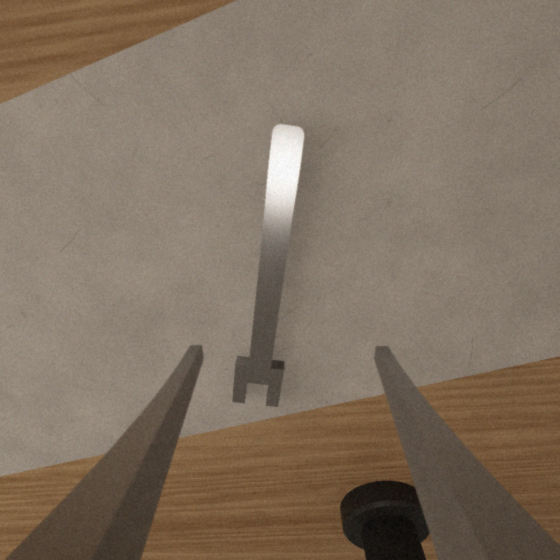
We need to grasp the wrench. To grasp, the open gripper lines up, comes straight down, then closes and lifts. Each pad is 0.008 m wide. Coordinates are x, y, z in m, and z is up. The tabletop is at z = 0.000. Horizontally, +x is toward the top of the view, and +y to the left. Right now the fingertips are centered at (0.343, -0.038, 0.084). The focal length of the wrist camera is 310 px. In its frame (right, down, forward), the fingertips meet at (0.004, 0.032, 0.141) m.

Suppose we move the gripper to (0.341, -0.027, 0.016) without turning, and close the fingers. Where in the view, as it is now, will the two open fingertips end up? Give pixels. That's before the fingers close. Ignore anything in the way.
(212, 288) and (331, 288)

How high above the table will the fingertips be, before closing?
0.016 m

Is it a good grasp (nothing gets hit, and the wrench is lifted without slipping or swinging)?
No.
